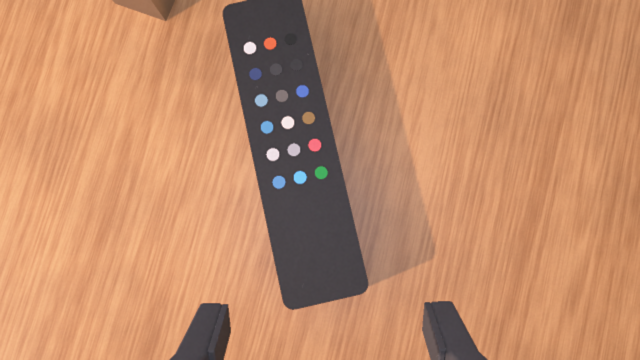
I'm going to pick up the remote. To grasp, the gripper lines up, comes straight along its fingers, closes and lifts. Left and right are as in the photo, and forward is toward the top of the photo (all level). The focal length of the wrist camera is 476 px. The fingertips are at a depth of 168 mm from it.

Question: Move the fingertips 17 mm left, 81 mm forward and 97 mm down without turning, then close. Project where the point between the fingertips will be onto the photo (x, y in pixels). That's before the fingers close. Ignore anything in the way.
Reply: (296, 147)

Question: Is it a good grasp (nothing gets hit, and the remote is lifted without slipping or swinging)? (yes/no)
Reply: yes

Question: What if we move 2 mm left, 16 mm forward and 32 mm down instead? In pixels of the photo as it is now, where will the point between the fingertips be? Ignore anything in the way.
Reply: (321, 266)
